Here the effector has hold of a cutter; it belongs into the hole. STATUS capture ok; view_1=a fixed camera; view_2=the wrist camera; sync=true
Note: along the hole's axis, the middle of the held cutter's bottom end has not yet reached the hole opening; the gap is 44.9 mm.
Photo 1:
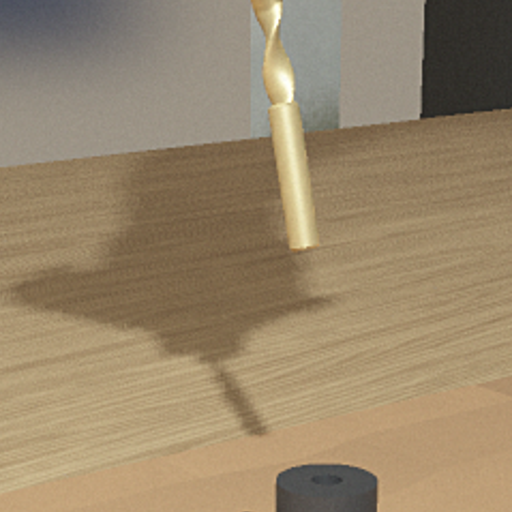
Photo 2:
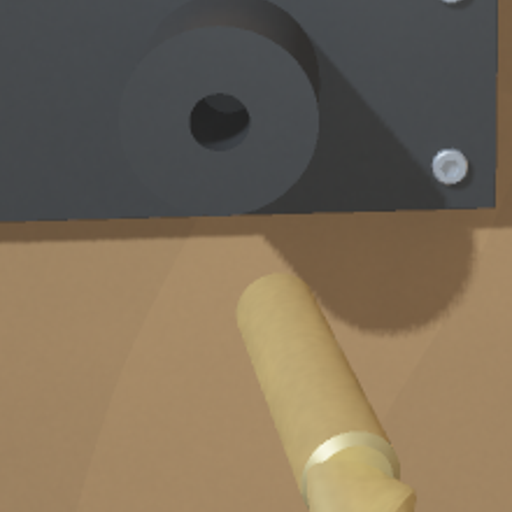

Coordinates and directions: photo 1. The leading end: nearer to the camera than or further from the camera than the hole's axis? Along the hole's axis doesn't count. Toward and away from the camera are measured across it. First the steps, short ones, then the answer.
Photo 1: leading end at (305, 249), hole at (326, 479)
Photo 2: leading end at (275, 308), hole at (219, 122)
Let g be the gap along the axis, d the offset away from photo 1's camera, and s the offset to the right in photo 1
s ≈ -4.8 mm
In photo 1 it looks 44.0 mm out along the axis: 0.94 g + 0.34 d = 44.0
In photo 2 it looks 7.1 mm across the axis (right is positive): 0.71 d - 0.71 s = 7.1
Solving: g = 44.9 mm, d = 5.2 mm
Answer: further

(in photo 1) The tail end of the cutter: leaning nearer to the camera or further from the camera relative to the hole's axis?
further

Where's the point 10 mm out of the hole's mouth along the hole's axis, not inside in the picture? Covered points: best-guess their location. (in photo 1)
(327, 431)

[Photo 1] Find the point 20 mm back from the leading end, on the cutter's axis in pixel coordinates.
(288, 143)

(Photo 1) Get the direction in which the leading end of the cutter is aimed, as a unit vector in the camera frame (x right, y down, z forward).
[0.18, 0.96, 0.20]

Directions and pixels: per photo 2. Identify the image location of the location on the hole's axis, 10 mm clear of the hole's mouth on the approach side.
(213, 150)

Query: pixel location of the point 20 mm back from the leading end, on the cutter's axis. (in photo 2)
(328, 427)

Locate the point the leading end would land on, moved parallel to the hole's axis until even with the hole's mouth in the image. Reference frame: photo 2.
(287, 139)

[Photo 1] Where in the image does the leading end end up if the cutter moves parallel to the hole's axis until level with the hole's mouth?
(302, 470)

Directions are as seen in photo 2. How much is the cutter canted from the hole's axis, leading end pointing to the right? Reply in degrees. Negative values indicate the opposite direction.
-11

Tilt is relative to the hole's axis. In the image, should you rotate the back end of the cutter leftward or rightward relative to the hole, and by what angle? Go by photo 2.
Leftward, 11°
